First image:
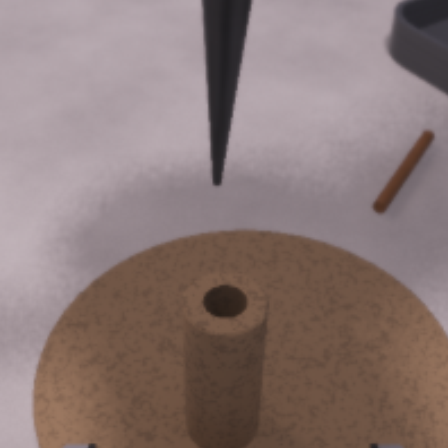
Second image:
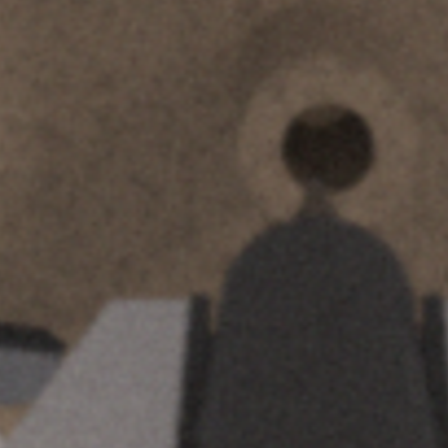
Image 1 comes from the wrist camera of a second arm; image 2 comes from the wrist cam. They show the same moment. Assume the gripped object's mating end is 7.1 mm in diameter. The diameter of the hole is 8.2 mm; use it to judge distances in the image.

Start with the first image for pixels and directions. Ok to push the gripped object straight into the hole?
No. Shift the gripped object 1.8 mm right and 2.5 mm to the far side. Then guide it straight in.
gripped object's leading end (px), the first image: [216, 183]
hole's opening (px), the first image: [225, 301]
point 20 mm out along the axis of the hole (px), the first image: [227, 220]
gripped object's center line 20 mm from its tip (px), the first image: [222, 75]
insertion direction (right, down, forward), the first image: [-0.03, 0.57, 0.82]
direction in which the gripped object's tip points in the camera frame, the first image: [-0.05, 0.55, 0.83]
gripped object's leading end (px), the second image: [316, 187]
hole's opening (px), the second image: [328, 149]
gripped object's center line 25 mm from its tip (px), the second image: [316, 266]
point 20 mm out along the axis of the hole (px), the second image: [336, 193]
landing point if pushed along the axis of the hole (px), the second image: [306, 121]
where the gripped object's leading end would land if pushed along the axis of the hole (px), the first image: [215, 311]
